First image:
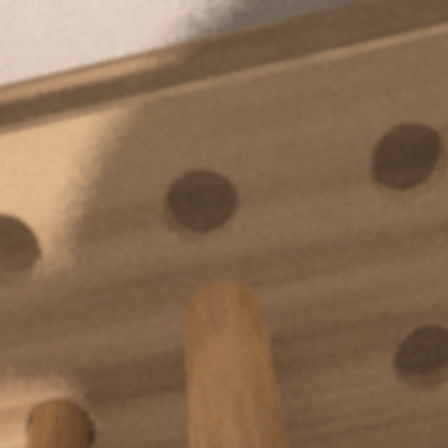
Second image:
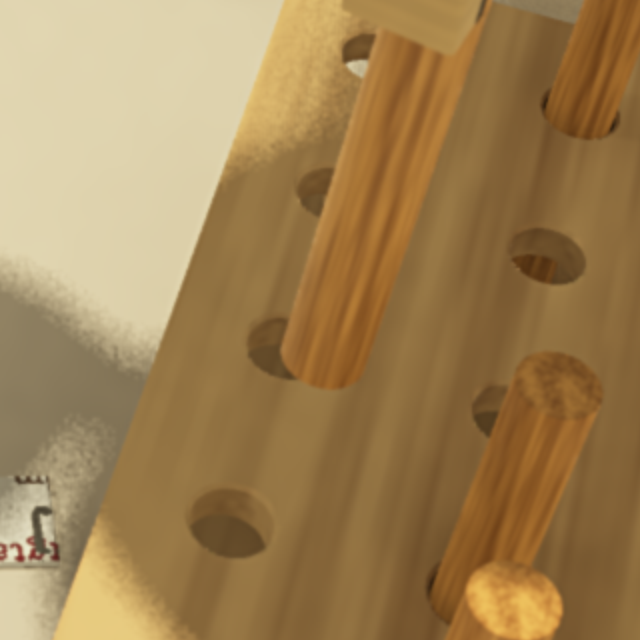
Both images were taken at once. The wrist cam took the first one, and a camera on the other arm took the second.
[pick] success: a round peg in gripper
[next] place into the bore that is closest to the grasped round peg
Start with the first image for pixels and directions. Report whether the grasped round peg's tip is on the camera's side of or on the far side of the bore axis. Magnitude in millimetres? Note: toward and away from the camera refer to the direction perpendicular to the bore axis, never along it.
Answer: Far side, 5 mm

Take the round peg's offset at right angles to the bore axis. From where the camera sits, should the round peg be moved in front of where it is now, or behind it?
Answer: in front

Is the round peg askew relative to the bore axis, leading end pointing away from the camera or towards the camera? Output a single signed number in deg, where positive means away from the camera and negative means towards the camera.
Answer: -1

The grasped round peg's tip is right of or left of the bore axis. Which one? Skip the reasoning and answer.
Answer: Right

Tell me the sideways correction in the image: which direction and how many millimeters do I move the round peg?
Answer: Left, 2 mm

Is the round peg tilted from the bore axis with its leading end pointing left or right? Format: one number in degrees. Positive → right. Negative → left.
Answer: -1

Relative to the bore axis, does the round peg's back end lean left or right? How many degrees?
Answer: Right, 1°
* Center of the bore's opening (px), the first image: [202, 208]
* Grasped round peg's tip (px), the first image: [224, 318]
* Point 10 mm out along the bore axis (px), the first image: [202, 227]
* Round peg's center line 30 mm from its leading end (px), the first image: [235, 422]
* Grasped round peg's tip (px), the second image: [323, 356]
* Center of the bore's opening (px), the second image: [232, 520]
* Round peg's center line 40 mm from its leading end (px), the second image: [401, 117]
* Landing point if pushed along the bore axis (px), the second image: [274, 522]
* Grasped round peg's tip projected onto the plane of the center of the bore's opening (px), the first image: [219, 239]

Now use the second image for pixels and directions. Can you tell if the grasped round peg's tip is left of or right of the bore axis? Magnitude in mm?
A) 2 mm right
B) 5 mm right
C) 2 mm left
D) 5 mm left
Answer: B

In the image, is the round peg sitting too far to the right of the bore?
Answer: Yes

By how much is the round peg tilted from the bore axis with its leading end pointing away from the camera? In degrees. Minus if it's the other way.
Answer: -1
